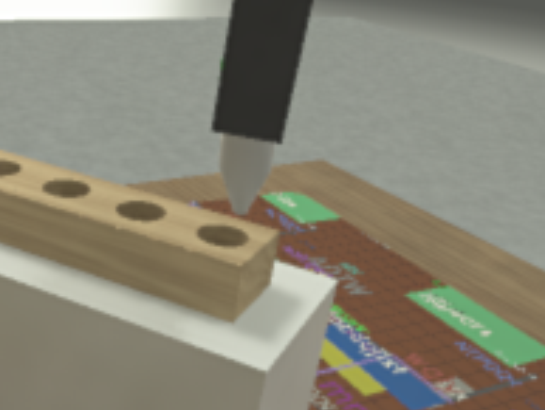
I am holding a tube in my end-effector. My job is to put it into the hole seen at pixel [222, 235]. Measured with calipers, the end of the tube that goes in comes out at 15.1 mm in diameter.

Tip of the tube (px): [239, 212]
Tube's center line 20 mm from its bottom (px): [247, 145]
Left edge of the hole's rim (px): [196, 231]
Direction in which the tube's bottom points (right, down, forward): [-0.06, 0.88, 0.47]
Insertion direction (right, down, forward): [-0.09, 0.87, 0.48]
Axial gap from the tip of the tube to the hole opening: 21.2 mm
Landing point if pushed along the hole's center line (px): [230, 276]
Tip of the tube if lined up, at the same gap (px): [231, 176]
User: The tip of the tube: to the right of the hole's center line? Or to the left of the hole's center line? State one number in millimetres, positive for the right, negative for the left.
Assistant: 4.2
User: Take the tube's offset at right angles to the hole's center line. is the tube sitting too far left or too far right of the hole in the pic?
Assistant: too far right
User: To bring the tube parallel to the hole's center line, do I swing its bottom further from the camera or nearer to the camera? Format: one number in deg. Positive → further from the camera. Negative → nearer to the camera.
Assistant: 1
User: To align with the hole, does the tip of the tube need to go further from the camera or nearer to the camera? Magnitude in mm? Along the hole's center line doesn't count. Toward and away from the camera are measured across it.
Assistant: Unclear from this view: probably between 26.0 mm further and 36.0 mm further. A closer look or another angle would help.
